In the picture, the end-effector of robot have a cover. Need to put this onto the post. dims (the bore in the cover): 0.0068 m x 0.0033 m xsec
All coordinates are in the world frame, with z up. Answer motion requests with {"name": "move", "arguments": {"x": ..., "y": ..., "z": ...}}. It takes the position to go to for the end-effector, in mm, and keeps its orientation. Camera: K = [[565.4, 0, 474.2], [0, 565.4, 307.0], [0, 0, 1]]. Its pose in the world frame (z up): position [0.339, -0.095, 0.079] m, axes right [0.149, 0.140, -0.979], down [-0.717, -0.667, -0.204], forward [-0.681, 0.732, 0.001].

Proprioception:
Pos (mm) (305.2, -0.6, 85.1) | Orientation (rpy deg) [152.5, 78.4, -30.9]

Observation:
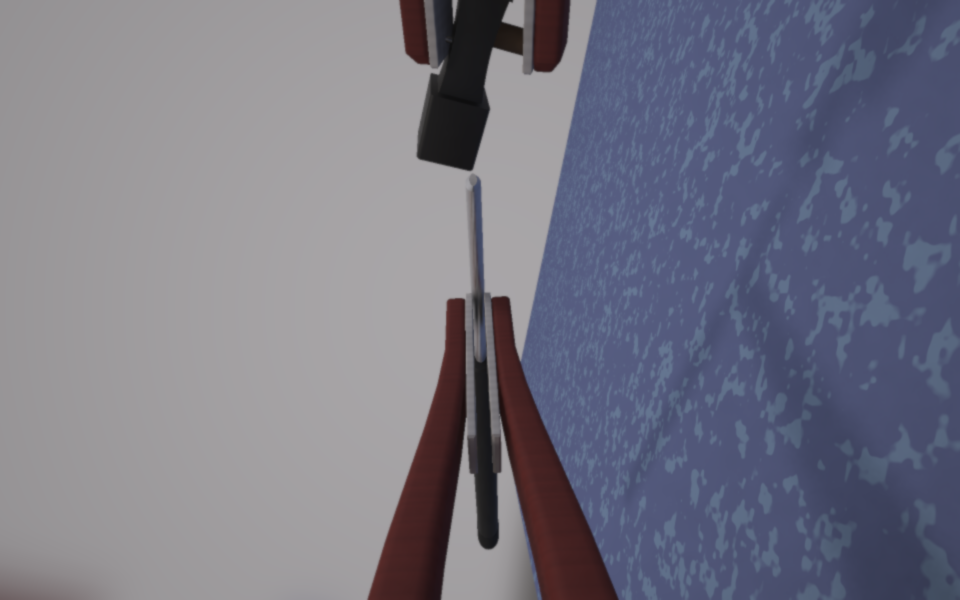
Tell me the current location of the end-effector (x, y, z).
(305.2, -0.6, 85.1)

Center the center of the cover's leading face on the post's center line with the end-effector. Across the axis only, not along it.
{"name": "move", "arguments": {"x": 306.1, "y": 1.5, "z": 80.4}}
